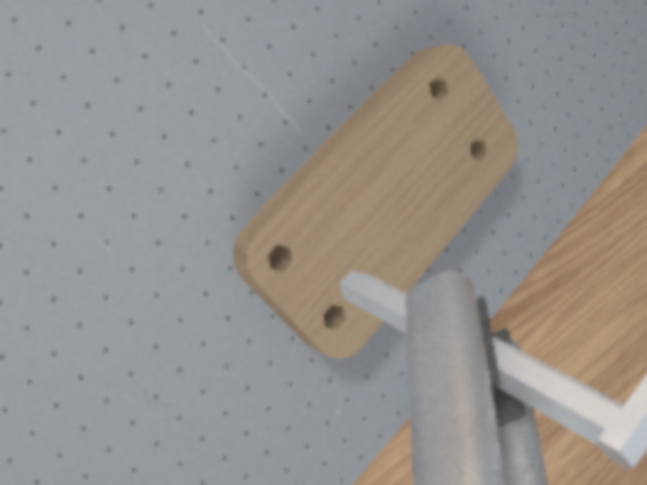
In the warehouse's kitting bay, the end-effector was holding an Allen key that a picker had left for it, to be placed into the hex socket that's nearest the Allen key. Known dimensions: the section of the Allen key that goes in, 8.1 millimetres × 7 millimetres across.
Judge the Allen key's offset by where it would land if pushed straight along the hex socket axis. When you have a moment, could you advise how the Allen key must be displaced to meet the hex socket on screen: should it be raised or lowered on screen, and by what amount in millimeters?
Raised, 2.1 mm
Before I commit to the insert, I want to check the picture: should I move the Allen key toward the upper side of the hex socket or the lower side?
Move it toward the upper side in the picture.
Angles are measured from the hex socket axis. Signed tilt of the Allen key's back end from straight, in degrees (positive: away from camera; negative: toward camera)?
+1.9°
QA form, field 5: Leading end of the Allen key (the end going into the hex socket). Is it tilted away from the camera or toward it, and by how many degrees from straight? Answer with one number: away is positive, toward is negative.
-1.9°
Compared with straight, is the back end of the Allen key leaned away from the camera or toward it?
Away from the camera
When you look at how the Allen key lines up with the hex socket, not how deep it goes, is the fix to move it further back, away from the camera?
No
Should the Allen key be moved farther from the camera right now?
No
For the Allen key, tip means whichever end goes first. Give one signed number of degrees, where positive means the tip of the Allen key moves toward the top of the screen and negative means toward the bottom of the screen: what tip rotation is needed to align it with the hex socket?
-7.7
